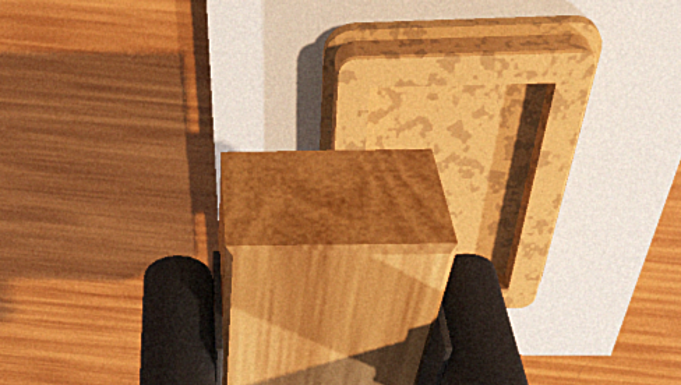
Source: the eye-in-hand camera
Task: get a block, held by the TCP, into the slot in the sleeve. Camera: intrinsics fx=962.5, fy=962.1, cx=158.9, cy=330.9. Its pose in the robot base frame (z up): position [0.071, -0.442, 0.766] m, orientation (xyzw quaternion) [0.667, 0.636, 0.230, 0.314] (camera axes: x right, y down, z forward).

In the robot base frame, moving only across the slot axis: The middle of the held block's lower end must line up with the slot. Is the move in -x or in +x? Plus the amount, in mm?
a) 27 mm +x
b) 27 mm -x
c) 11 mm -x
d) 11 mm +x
d
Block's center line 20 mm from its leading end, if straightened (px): (312, 351)
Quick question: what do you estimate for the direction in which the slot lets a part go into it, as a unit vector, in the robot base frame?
[0.00, 0.00, -1.00]
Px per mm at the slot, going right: 5.5
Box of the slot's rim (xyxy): [354, 82, 556, 289]
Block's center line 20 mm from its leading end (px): (322, 357)
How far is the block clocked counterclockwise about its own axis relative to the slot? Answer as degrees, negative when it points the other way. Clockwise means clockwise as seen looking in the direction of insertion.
-4
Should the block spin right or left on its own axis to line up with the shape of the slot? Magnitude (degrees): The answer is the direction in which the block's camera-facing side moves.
Left, 4°
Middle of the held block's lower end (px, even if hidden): (310, 261)
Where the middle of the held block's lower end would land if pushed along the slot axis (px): (307, 148)
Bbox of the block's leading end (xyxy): [220, 150, 422, 350]
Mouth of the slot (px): (445, 196)
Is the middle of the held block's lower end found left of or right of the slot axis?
Left
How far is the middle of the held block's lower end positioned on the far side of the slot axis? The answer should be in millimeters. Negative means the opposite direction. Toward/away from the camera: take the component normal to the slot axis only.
-15
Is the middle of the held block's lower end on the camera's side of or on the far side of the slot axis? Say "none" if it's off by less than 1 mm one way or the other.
Camera's side
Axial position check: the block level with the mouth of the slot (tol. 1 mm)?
No
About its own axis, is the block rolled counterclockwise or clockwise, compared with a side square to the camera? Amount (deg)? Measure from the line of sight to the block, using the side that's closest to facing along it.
Clockwise, 10°
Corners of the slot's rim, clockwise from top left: (370, 87), (556, 82), (508, 289), (354, 289)
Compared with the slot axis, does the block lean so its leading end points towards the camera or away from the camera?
Towards
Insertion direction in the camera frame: [0.09, -0.71, 0.70]
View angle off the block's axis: 46°
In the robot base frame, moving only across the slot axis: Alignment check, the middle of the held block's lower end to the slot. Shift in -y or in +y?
+y
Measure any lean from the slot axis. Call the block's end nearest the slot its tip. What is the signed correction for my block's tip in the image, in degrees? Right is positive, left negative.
4°
